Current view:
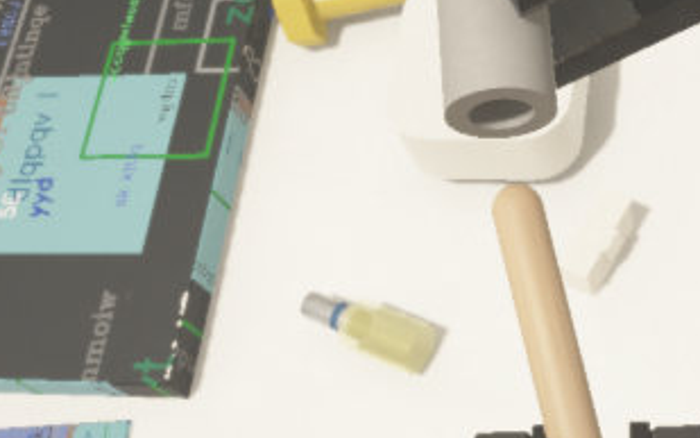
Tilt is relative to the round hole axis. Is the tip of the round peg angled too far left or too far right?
Too far left
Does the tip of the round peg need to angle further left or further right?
Further right
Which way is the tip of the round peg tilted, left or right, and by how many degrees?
Left, 9 degrees
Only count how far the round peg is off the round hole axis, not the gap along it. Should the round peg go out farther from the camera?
Yes
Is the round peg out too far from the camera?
No
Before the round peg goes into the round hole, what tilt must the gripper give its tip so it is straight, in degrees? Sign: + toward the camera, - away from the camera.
-8°
